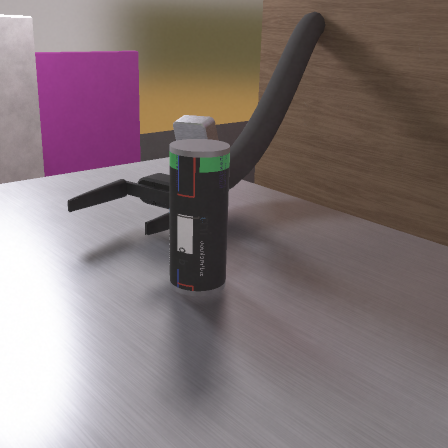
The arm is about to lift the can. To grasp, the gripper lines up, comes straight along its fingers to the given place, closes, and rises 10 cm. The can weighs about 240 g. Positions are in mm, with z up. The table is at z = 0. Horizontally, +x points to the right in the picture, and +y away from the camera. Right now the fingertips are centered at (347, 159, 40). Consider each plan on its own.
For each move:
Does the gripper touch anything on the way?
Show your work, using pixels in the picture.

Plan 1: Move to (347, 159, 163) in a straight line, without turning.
Path of the gripper's tip: (105, 217) to (100, 97)
Height above the table: 40 mm to 163 mm
Nothing is in the way.
Answer: No

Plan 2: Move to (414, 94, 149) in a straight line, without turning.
Path of the gripper's tip: (105, 217) to (163, 126)
Height above the table: 40 mm to 149 mm
After 57 mm, a finger hits the can at (178, 200).
Answer: Yes

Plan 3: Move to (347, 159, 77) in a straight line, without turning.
Path of the gripper's tip: (105, 217) to (103, 183)
Height above the table: 40 mm to 77 mm
Nothing is in the way.
Answer: No

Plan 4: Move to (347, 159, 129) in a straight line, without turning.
Path of the gripper's tip: (105, 217) to (101, 132)
Height above the table: 40 mm to 129 mm
Nothing is in the way.
Answer: No
